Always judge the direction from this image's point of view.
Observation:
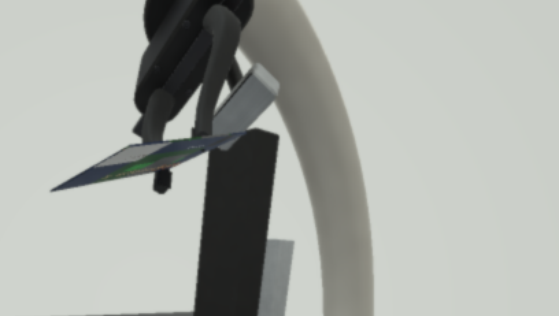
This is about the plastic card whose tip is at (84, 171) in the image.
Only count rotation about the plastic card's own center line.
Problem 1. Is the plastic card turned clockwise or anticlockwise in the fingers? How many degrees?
21° clockwise
